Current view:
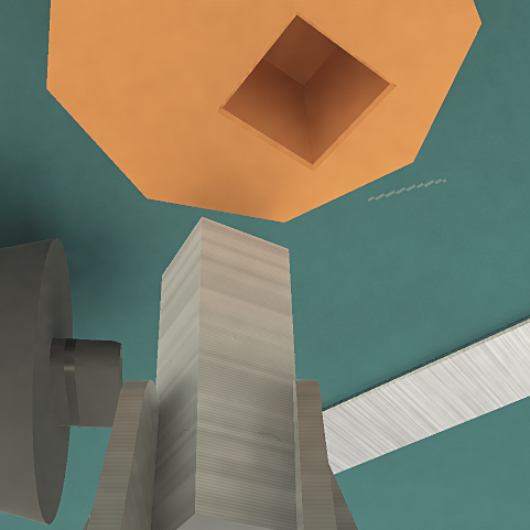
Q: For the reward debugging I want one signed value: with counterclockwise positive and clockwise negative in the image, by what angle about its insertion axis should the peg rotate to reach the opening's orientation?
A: -8°

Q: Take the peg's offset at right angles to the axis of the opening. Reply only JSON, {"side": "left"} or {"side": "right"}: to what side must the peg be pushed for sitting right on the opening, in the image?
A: {"side": "right"}

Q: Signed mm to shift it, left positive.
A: -13.1 mm

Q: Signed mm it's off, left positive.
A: 13.1 mm

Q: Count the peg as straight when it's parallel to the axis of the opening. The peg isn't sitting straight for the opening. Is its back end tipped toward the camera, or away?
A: Away

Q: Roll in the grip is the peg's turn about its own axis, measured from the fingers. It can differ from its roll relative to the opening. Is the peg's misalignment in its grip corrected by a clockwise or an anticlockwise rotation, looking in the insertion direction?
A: Anticlockwise

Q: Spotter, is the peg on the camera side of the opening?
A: No

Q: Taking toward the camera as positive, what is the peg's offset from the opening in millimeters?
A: -21.6 mm

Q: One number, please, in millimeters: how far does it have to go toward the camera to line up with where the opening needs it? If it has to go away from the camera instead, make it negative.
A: +21.6 mm
